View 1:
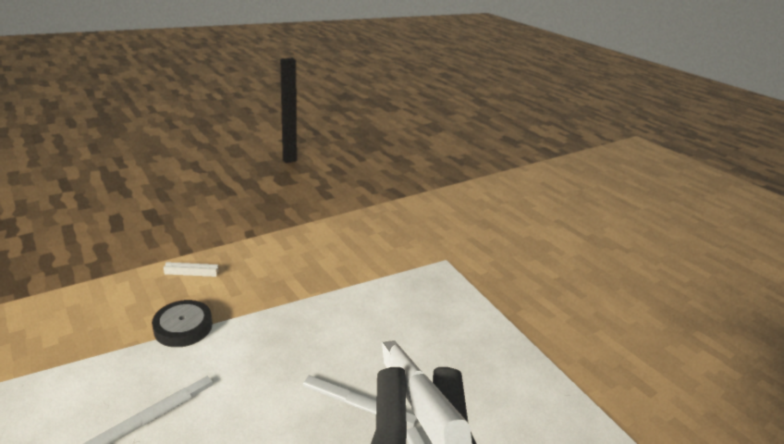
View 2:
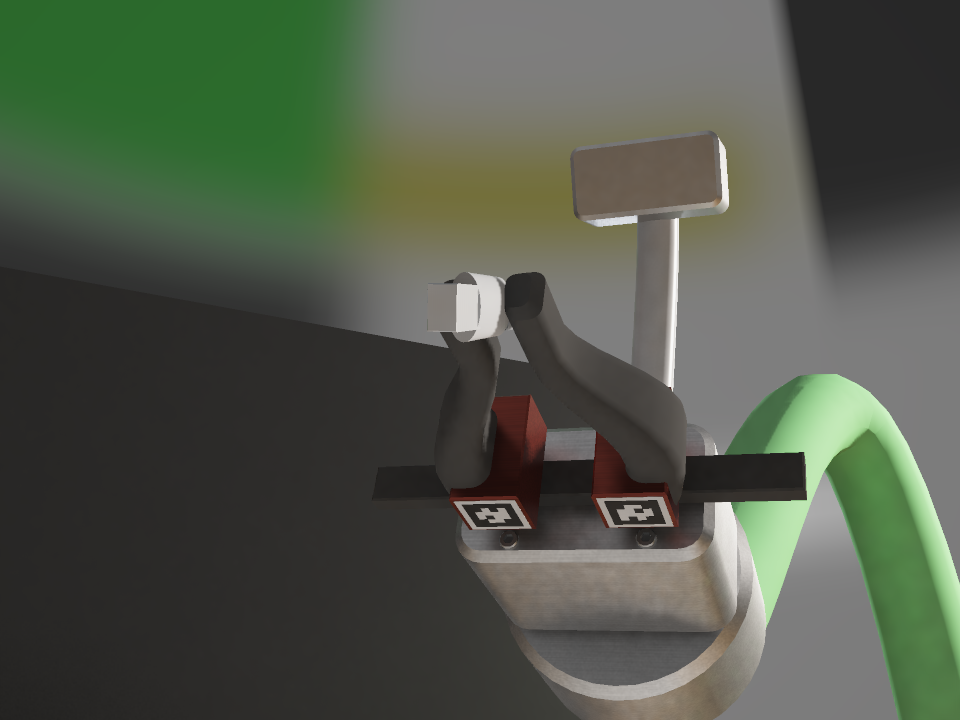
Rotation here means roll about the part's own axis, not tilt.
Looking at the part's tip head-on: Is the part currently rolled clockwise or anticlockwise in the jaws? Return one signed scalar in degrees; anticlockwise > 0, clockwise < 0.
-6
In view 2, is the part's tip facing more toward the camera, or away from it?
Toward
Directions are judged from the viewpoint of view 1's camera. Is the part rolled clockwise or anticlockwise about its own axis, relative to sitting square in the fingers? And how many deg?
6° anticlockwise
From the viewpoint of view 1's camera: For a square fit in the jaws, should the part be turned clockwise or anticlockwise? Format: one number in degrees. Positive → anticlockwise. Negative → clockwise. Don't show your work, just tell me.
-6
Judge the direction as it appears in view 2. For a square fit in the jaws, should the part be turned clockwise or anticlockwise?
Anticlockwise
